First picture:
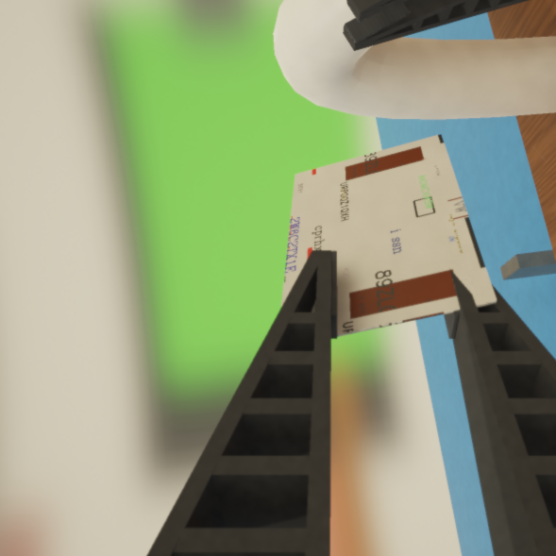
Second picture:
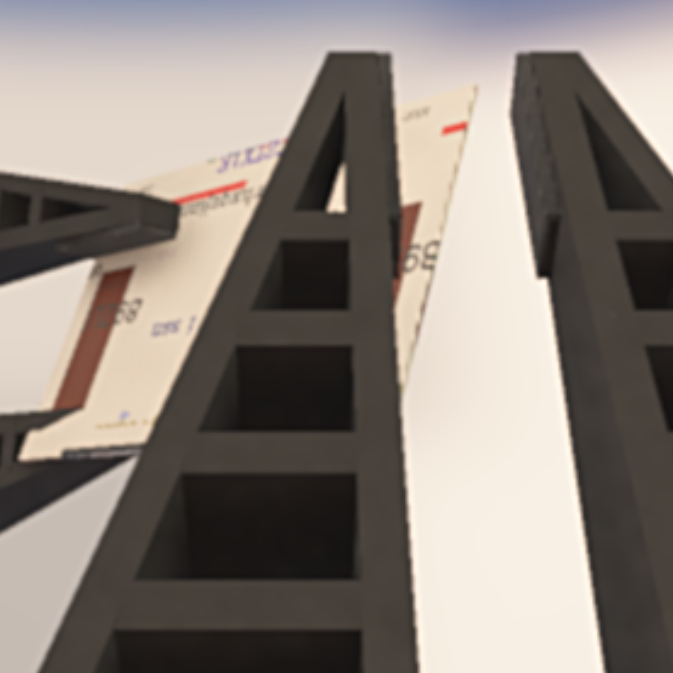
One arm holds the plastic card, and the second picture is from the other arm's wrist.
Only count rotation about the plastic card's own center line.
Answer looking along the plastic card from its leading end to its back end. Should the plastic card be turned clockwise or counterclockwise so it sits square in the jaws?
counterclockwise
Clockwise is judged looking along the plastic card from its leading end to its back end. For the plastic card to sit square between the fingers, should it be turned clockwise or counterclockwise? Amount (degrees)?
counterclockwise, 17 degrees
